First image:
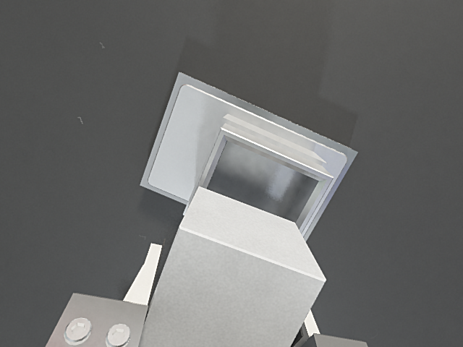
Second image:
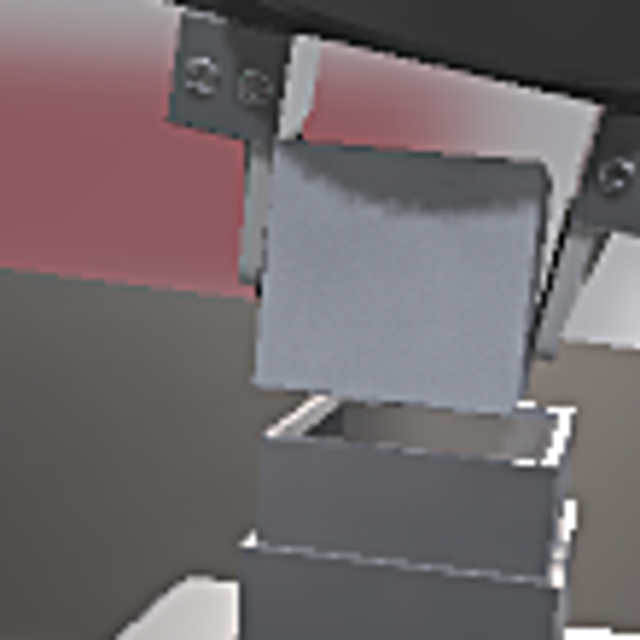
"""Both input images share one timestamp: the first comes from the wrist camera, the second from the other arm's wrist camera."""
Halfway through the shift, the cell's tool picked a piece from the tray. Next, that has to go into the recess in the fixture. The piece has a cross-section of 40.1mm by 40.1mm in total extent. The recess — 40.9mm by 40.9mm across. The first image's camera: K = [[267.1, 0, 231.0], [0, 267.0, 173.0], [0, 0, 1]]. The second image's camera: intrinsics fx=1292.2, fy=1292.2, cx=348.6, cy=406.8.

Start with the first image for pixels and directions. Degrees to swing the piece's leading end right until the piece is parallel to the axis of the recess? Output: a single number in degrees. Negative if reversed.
3

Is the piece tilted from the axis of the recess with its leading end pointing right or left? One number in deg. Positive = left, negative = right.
3

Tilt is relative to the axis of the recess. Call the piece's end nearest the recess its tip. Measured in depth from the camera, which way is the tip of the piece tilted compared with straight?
Away from the camera

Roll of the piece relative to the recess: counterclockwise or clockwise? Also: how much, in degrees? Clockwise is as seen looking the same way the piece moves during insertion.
counterclockwise, 2°

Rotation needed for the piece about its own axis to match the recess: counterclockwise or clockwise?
clockwise

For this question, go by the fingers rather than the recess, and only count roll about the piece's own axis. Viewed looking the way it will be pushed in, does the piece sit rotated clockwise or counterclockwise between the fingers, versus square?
clockwise

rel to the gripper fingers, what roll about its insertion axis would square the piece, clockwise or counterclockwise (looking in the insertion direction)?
counterclockwise

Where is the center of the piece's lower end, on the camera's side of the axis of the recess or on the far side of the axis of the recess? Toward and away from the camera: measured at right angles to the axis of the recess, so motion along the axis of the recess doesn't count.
far side

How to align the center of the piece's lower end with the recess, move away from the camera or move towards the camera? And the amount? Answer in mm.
towards, 15.6 mm

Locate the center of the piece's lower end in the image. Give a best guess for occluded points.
(228, 248)

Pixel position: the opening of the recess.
(252, 205)

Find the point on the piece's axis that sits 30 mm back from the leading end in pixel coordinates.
(226, 298)

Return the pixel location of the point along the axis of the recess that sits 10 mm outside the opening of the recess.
(252, 215)

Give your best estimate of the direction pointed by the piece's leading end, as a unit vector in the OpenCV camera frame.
[0.01, -0.22, 0.98]

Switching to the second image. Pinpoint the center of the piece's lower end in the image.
(401, 389)

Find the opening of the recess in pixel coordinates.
(430, 420)

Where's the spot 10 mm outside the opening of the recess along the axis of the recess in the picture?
(434, 366)

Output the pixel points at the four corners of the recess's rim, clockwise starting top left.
(290, 432), (345, 390), (552, 411), (534, 458)

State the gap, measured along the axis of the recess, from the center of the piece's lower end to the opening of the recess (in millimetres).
8.6 mm

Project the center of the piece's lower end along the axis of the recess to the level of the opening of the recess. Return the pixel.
(397, 439)

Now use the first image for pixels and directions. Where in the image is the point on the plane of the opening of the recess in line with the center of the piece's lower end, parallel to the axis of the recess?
(230, 237)

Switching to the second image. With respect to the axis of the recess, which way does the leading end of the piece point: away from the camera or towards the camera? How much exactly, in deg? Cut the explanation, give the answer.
towards, 4°

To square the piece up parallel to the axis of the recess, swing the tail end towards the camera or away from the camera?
towards
